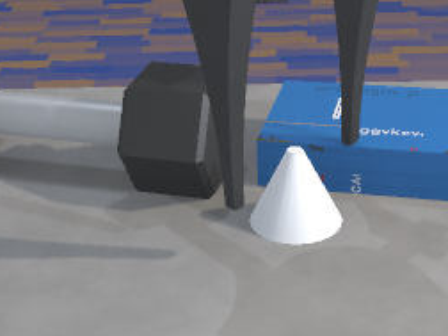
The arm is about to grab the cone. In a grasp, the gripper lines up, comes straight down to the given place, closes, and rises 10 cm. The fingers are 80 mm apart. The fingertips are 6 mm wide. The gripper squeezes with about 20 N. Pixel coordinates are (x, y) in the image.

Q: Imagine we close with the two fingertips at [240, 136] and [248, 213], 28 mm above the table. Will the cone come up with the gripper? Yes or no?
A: No
